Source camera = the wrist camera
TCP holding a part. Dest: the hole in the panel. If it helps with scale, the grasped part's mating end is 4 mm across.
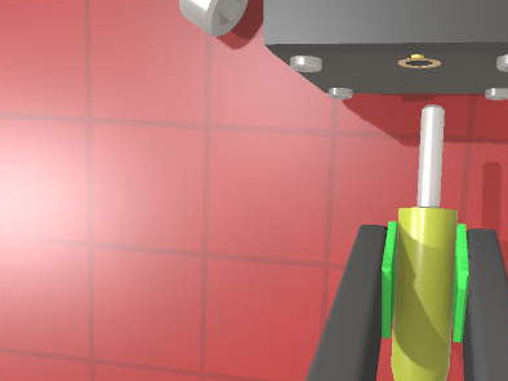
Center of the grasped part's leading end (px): (433, 106)
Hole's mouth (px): (419, 63)
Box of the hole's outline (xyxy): [405, 60, 433, 66]
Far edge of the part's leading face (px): (433, 109)
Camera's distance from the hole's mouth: 9.9 cm
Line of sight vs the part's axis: 75°
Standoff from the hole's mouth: 6.6 mm
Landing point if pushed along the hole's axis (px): (435, 67)
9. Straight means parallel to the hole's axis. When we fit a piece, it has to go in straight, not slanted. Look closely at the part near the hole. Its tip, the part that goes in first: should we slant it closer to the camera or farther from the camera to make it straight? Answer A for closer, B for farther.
A
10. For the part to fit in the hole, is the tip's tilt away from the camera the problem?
Yes
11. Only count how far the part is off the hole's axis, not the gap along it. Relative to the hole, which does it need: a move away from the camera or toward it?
toward
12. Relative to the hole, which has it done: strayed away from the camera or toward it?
away
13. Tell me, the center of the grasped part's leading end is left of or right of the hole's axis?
Right
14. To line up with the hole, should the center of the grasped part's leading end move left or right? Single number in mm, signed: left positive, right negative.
2.7
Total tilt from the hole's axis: 7°
